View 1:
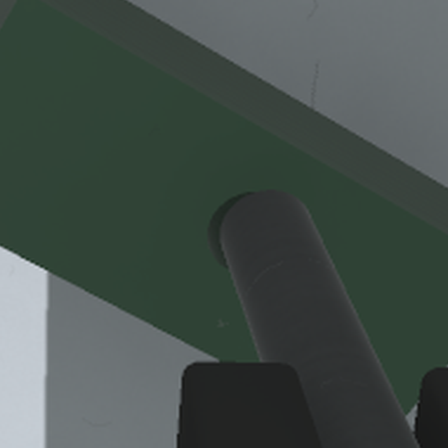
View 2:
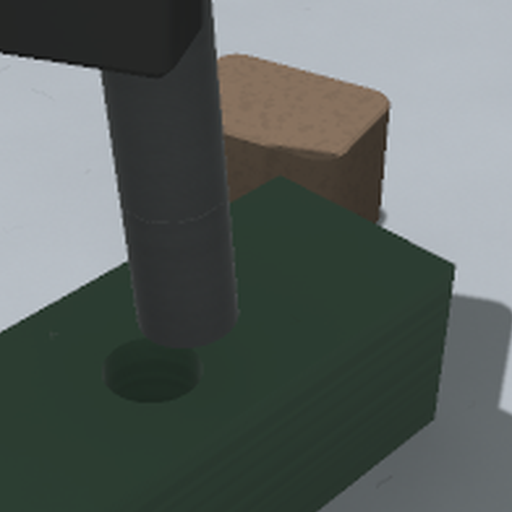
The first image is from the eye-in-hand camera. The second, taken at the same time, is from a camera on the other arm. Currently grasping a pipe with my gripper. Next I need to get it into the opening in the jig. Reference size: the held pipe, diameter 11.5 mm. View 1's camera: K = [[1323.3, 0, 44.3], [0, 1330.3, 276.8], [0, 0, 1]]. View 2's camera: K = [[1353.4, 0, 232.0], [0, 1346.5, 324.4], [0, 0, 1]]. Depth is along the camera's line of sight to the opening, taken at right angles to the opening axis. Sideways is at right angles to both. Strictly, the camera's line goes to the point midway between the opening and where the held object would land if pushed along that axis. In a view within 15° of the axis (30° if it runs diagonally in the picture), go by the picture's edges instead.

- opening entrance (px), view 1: (252, 233)
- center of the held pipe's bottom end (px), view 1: (265, 231)
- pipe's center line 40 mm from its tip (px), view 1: (344, 425)
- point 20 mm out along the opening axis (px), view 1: (277, 304)
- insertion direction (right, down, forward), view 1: [-0.01, -0.45, 0.89]
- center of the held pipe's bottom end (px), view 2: (188, 315)
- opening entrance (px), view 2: (152, 369)
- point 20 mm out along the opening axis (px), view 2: (147, 230)
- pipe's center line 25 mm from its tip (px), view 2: (165, 126)
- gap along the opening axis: 9.1 mm
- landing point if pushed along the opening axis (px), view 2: (188, 375)
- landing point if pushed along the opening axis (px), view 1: (254, 202)
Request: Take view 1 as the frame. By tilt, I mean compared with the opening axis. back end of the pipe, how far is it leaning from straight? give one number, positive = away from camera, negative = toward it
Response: +4.6°
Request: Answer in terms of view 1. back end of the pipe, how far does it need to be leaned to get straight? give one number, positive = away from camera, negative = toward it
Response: -4.6°
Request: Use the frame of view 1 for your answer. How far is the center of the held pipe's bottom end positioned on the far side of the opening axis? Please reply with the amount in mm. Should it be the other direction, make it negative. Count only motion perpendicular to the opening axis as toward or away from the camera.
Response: -4.2
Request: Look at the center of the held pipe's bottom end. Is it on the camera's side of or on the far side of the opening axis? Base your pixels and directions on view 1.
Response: camera's side
